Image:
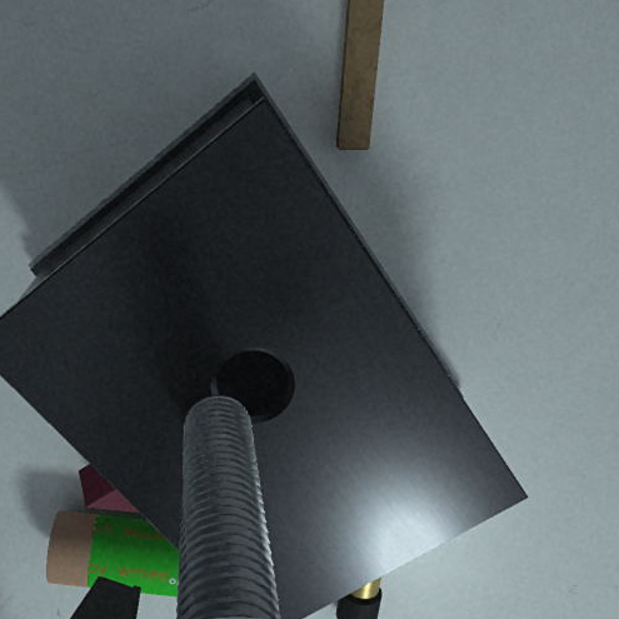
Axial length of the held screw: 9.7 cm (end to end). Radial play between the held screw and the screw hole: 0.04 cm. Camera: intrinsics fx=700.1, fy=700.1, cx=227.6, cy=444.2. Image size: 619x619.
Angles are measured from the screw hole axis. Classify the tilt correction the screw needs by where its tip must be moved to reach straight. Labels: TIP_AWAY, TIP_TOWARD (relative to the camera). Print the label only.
TIP_TOWARD
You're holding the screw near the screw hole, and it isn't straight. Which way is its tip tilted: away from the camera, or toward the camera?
away
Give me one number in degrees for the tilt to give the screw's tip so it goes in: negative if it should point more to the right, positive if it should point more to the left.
-2°
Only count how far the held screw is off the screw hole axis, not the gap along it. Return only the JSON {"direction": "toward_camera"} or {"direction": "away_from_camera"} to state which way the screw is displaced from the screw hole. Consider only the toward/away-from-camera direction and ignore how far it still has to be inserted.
{"direction": "away_from_camera"}
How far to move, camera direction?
8.5 mm toward the camera.
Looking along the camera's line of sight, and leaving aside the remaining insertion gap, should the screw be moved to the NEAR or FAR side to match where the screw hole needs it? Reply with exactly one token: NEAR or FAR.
NEAR
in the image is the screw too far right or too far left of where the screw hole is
too far left
